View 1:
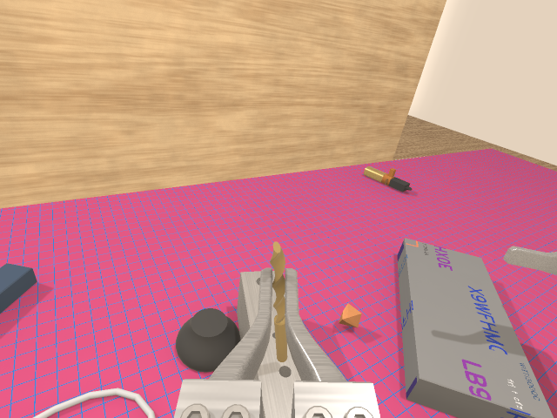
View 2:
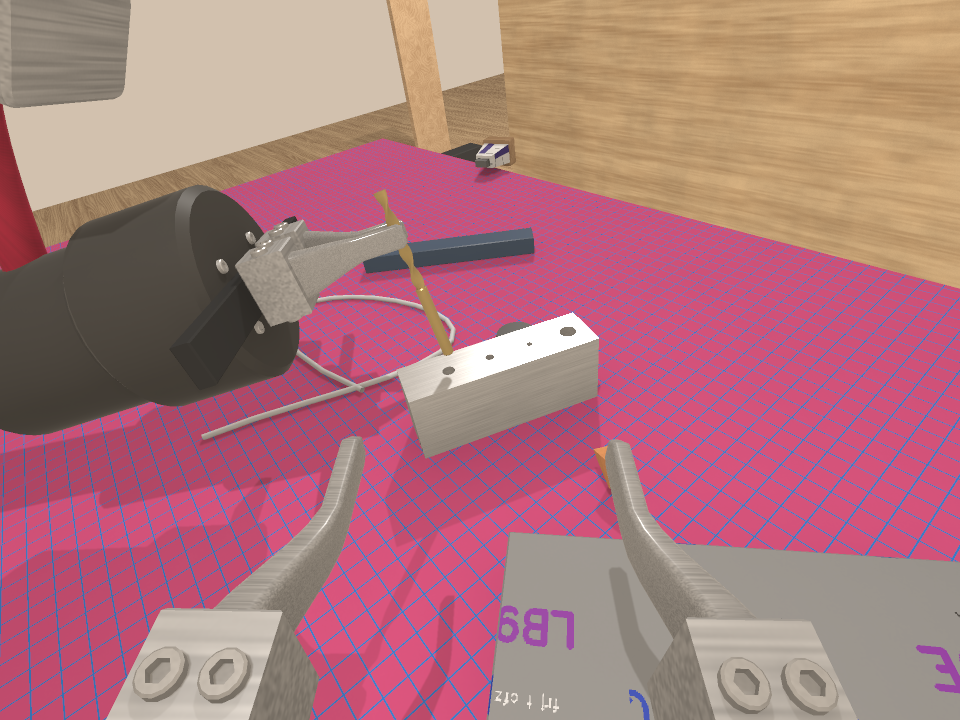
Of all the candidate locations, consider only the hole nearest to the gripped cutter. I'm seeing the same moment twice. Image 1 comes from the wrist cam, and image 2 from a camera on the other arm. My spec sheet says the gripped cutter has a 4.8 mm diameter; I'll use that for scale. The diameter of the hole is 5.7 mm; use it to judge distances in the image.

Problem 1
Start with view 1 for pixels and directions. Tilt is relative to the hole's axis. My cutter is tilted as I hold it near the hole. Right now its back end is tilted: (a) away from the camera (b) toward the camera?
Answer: b

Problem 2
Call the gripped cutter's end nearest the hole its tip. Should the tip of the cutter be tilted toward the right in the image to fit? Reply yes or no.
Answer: no

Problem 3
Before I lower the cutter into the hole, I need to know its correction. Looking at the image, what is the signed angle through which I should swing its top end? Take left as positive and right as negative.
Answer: -7°

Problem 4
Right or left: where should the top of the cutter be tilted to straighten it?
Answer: right

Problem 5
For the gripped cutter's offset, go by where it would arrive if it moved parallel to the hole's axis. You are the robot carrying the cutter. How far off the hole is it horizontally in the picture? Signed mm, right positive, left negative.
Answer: -3 mm

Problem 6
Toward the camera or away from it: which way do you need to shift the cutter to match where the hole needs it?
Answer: Toward

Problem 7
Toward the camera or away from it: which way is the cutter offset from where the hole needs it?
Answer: Away

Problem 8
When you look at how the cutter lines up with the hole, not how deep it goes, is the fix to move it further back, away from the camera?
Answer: No
